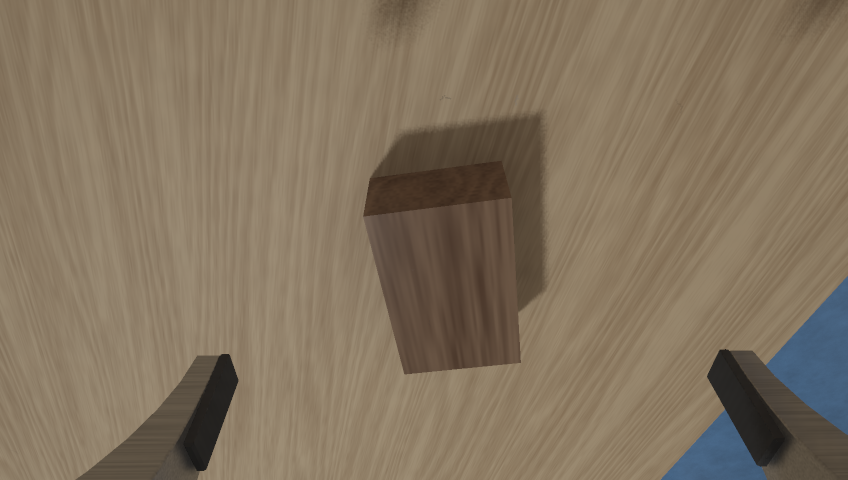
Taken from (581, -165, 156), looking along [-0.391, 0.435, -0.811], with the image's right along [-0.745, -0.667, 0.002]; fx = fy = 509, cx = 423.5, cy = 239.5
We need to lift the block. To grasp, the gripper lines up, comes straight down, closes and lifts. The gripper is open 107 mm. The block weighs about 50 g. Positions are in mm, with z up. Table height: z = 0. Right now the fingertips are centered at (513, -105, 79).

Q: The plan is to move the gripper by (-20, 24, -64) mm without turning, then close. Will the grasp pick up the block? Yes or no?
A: Yes

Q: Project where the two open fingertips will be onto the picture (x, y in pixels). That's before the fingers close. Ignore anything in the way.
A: (302, 285) and (598, 282)

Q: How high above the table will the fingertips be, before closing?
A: 16 mm

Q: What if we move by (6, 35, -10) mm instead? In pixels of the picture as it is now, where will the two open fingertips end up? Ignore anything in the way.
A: (159, 393) and (562, 390)

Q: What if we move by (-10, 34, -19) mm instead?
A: (227, 386) and (593, 383)
